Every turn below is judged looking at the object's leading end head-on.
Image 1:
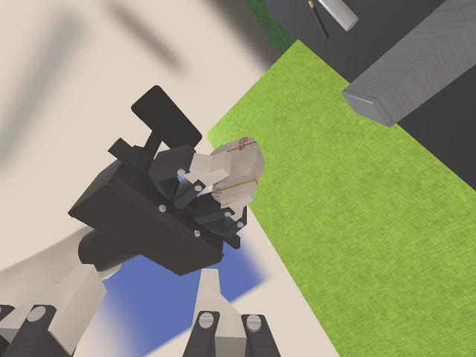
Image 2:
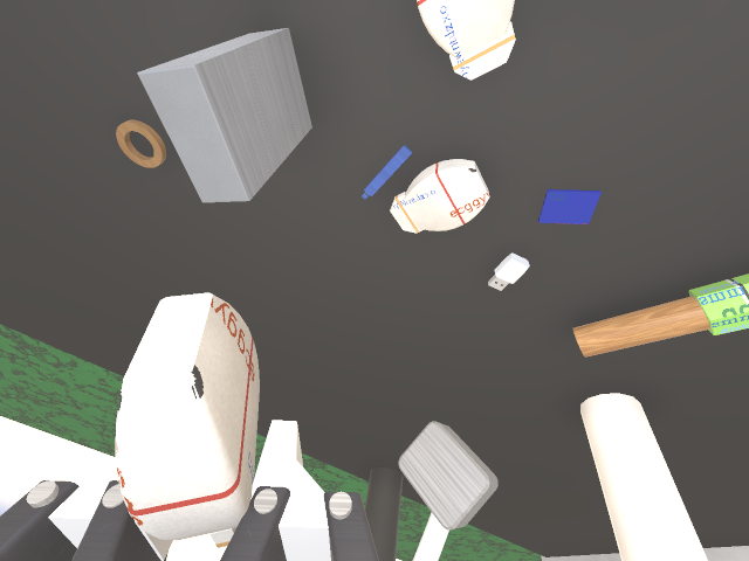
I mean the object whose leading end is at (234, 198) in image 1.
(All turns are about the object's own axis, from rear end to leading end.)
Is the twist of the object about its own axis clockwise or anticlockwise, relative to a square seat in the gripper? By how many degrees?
14 deg clockwise
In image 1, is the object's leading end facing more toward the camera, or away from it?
Toward
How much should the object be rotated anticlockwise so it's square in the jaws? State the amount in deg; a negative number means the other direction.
14
